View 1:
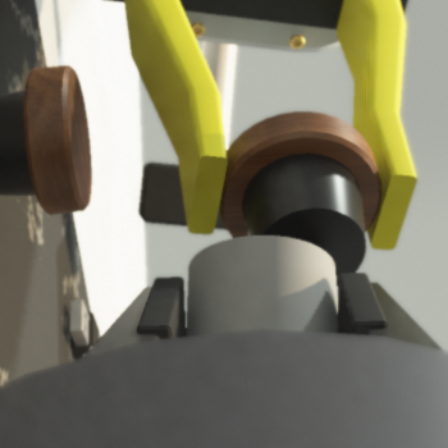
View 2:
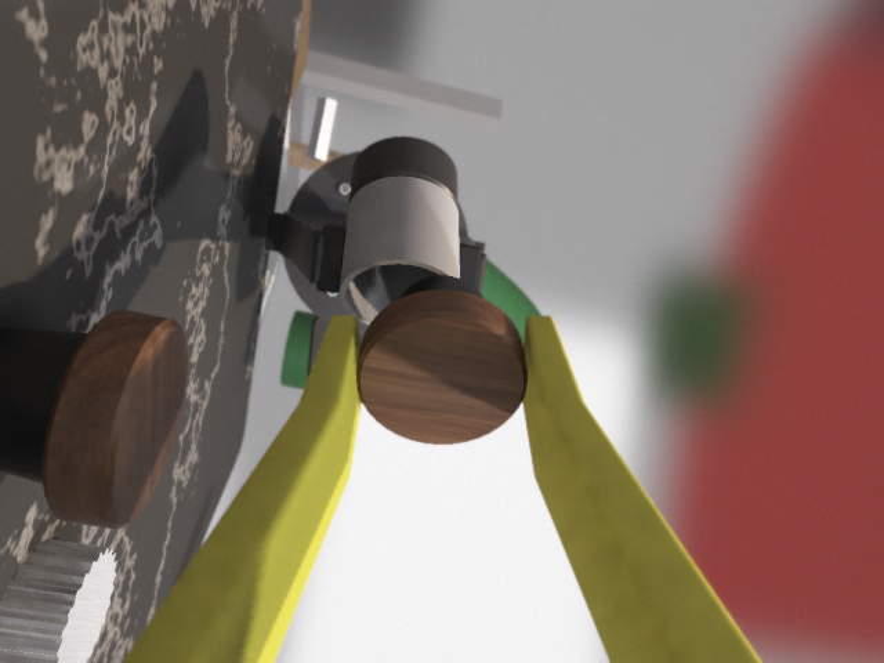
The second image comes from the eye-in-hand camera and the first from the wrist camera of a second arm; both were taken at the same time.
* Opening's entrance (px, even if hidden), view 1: (261, 270)
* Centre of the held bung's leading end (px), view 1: (311, 252)
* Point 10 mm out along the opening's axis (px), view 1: (261, 227)
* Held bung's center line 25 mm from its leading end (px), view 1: (297, 180)
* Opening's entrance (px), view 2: (400, 298)
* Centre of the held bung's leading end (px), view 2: (441, 316)
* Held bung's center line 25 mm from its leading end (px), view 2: (441, 380)
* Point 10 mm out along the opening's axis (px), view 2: (399, 332)
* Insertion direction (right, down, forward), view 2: [0.00, -0.84, 0.54]
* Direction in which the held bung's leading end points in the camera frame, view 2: [0.00, -0.57, 0.82]
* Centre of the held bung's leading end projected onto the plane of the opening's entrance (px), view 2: (441, 301)
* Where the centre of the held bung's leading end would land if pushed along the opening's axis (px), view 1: (312, 272)
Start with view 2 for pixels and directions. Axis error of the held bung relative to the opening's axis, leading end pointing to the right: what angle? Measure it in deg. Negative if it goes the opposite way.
1
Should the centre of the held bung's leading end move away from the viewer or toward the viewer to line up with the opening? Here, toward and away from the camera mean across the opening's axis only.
Toward
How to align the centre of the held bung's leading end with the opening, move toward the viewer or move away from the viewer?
Toward
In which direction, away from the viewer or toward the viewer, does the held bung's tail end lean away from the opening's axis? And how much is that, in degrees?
Toward, 23 degrees
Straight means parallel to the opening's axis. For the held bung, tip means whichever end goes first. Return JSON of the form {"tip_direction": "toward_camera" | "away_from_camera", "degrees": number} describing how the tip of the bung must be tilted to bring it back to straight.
{"tip_direction": "toward_camera", "degrees": 23}
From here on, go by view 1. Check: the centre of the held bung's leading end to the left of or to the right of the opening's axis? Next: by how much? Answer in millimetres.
Right, 10.2 mm
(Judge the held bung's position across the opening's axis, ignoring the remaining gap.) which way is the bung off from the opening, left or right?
right
